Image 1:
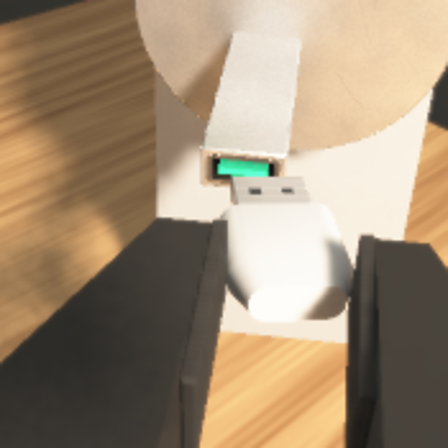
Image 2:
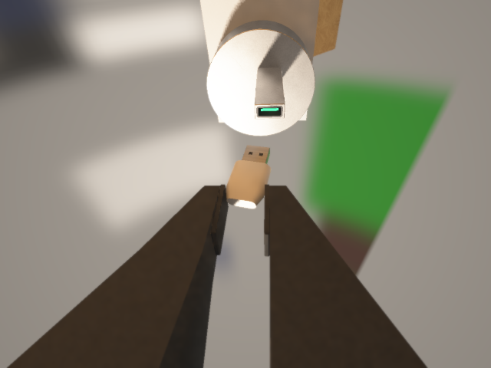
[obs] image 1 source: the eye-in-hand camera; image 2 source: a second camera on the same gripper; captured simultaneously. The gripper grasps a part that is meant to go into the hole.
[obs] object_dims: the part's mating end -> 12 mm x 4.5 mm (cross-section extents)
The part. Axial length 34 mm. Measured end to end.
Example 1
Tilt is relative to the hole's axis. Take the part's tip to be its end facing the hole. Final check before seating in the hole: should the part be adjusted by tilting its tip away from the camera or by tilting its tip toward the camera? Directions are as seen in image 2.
It should be adjusted by tilting its tip 9° away from the camera.
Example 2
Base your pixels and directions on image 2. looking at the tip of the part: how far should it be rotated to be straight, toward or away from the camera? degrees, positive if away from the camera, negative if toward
+9°
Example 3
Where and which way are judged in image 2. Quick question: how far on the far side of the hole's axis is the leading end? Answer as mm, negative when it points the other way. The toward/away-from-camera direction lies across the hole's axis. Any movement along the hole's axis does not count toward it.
10.5
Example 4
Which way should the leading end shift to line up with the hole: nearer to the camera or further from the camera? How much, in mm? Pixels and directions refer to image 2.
10.5 mm nearer
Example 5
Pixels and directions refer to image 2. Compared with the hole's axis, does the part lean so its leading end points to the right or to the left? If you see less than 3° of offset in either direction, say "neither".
Right
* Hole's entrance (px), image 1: (242, 171)
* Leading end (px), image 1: (266, 187)
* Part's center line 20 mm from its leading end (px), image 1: (283, 249)
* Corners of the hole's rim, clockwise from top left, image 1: (211, 157), (275, 163), (273, 184), (210, 178)
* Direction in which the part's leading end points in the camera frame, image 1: [-0.15, -0.49, 0.86]
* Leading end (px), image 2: (258, 149)
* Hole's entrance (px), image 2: (269, 111)
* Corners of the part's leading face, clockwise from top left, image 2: (247, 144), (270, 147), (270, 153), (247, 150)
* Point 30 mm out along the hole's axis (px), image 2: (269, 144)
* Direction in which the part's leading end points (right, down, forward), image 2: [0.25, -0.78, 0.58]
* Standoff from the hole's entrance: 19.6 mm
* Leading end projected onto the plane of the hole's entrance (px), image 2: (259, 128)
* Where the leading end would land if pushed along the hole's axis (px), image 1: (275, 128)
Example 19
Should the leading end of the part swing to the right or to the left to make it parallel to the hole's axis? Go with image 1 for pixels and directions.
Right
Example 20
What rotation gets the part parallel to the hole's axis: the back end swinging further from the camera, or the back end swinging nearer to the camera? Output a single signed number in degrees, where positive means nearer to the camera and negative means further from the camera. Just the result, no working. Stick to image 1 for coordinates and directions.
-9
